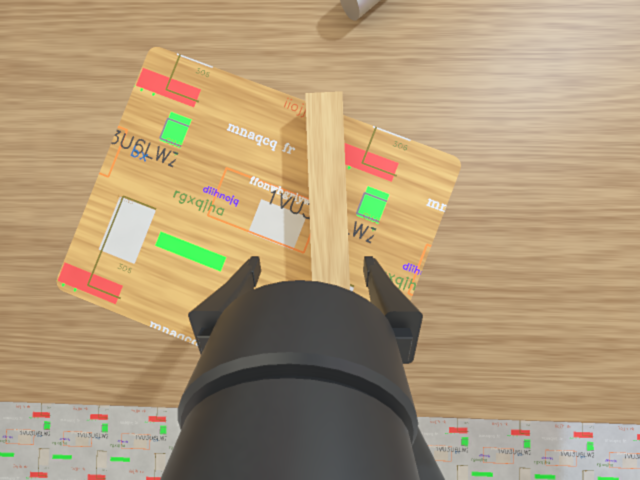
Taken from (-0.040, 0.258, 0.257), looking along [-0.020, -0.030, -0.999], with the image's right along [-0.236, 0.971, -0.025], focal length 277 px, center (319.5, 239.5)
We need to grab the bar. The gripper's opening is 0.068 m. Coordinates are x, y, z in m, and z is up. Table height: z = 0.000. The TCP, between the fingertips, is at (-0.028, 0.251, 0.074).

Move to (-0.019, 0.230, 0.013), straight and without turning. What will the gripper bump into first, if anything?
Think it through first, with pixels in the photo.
Path of the gripper's tip: (311, 263) to (290, 263)
Height above the table: 0.074 m to 0.013 m
After 0.049 m, a finger hits the bar at (336, 269).
Answer: The bar
